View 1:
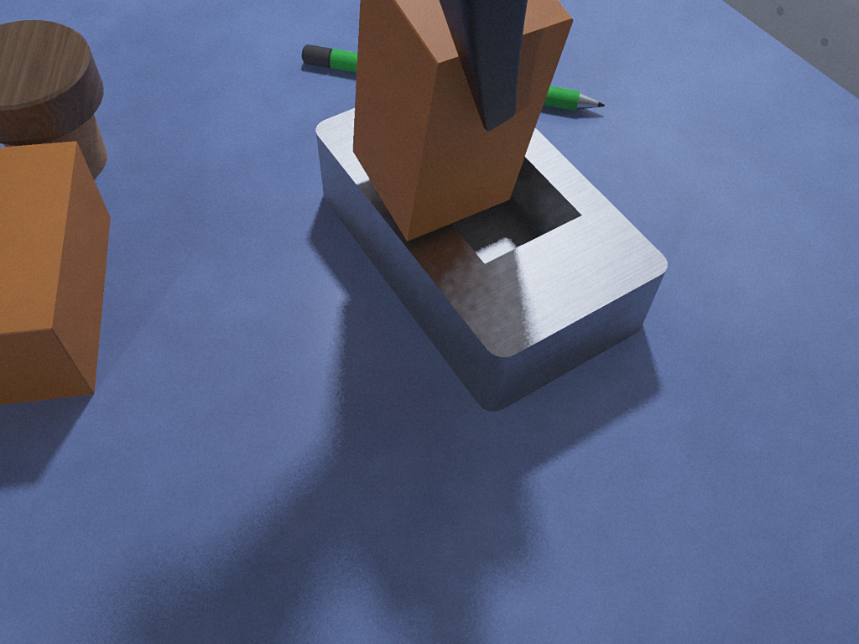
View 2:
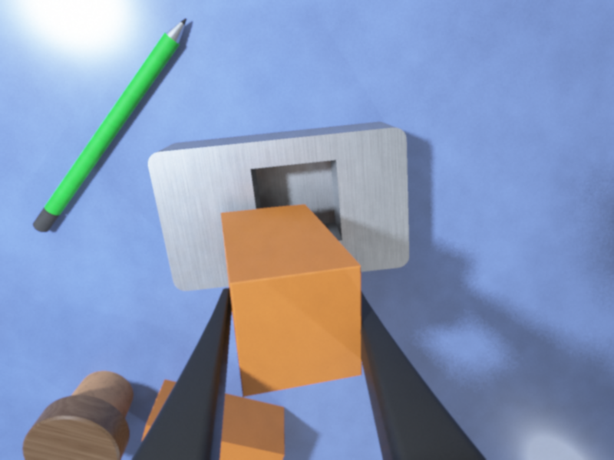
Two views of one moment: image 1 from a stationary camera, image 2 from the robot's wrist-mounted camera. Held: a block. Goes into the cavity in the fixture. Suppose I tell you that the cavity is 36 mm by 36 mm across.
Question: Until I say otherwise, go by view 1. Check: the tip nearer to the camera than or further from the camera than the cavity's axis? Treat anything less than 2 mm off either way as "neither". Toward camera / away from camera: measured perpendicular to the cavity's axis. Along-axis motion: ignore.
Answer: Further
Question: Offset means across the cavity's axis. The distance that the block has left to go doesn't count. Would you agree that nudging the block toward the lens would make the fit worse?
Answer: No
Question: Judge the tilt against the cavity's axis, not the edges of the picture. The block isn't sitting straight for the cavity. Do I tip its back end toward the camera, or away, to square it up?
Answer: Away
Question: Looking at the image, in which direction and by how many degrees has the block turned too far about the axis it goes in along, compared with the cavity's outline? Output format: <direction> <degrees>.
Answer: clockwise 3
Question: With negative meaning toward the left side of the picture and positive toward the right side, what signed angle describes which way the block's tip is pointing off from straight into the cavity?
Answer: -6°
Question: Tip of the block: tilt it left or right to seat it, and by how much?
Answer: Right by 6°
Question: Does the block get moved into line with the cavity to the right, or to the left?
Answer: right
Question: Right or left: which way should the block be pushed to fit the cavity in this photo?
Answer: It should be pushed to the right.
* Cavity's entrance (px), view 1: (499, 200)
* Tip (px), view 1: (430, 176)
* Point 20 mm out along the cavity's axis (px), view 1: (506, 152)
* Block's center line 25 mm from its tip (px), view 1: (441, 121)
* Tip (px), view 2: (266, 247)
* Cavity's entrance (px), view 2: (297, 205)
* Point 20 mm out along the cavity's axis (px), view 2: (299, 219)
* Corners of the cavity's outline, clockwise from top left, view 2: (250, 168), (336, 159), (342, 240), (261, 249)
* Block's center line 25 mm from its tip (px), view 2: (275, 269)
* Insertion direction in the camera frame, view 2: [-0.05, -0.32, 0.95]
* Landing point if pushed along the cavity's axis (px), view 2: (267, 243)
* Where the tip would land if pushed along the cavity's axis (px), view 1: (430, 188)
